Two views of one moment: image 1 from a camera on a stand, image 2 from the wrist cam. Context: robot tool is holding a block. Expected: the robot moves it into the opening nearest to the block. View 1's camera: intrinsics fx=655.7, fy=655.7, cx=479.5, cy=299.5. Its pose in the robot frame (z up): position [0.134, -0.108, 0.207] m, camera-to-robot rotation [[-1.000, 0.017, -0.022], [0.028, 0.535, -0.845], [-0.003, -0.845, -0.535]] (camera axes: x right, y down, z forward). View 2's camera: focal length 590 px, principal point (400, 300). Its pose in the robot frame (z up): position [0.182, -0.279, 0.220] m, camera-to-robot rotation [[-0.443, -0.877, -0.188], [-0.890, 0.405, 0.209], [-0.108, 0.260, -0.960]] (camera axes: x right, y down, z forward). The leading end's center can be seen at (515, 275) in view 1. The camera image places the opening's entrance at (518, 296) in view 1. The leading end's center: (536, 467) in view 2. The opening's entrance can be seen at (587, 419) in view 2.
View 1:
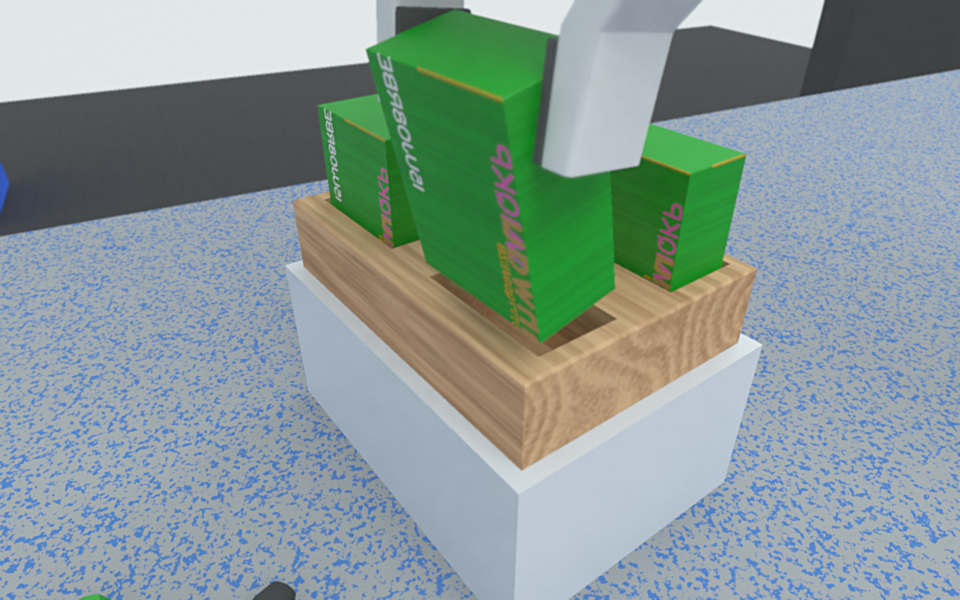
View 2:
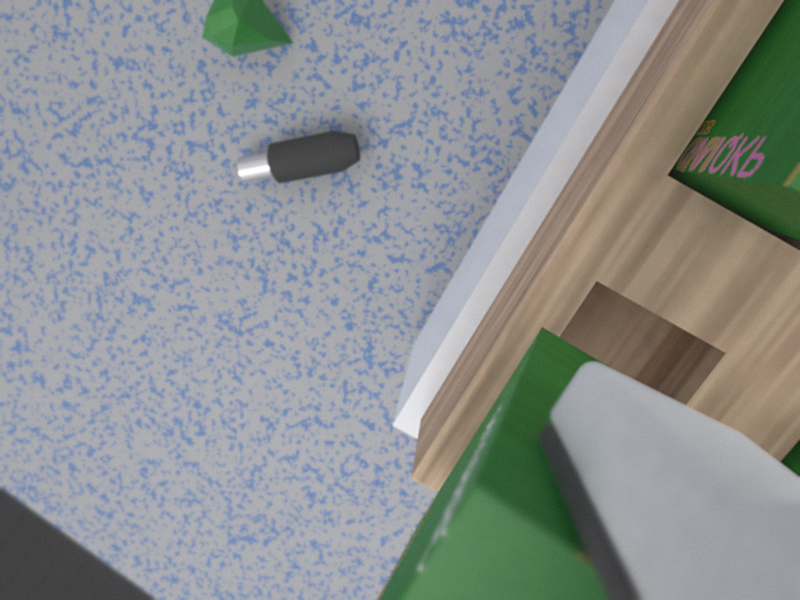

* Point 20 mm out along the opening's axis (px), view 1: (520, 238)
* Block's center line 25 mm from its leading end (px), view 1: (502, 200)
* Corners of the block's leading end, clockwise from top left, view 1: (426, 263), (495, 221), (615, 289), (540, 344)
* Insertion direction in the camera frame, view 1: [0.00, 0.84, 0.53]
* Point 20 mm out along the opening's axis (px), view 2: (609, 469)
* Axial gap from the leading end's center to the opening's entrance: 15 mm
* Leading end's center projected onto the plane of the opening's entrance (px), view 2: (528, 431)
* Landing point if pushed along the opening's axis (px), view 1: (513, 319)

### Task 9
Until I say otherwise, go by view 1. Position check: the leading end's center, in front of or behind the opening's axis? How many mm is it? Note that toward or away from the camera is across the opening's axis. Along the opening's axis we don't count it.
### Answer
13 mm in front

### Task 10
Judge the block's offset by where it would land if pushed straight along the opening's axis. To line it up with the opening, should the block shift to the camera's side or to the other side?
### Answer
the other side

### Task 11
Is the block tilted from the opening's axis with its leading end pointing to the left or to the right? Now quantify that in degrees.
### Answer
8.9° right

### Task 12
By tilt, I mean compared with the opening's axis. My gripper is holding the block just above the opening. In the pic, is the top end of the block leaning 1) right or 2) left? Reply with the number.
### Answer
2

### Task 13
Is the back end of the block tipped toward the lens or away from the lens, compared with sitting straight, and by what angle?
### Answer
Toward the lens, 9.7°

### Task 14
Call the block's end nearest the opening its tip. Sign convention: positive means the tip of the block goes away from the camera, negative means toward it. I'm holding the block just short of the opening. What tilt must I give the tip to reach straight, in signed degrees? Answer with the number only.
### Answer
-9.7

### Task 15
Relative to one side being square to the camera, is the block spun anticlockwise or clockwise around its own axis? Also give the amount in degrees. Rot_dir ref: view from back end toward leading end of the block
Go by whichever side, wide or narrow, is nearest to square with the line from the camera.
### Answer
34.9° anticlockwise

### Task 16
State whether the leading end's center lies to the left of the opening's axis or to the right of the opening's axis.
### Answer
Left

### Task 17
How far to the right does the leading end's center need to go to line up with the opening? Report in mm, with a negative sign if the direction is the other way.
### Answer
1

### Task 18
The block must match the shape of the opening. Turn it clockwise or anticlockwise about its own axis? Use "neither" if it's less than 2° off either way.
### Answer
neither

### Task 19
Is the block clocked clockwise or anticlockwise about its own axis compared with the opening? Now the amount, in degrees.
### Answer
1.2° anticlockwise
